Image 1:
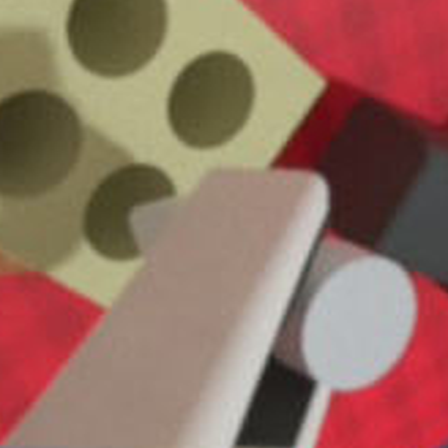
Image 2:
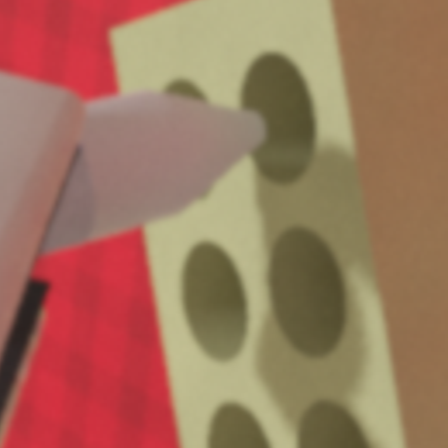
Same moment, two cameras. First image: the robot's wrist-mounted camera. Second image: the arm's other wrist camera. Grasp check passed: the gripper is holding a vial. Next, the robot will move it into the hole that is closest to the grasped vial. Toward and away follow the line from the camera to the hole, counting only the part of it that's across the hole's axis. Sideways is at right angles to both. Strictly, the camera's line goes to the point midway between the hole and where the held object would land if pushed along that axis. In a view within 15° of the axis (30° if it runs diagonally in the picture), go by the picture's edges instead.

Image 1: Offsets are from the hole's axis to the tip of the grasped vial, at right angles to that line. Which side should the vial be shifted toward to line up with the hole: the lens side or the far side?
the far side
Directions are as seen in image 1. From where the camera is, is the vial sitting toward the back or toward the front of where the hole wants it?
front
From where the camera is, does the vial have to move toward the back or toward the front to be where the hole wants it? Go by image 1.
back
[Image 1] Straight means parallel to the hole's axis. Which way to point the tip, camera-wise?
Toward the camera.
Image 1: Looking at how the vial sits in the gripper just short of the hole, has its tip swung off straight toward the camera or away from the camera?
Its tip has swung 6° away from the camera.
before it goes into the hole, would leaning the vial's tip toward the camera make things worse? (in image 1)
no
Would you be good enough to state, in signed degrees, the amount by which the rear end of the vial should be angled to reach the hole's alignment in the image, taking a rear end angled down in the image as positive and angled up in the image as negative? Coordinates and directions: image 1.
+3°
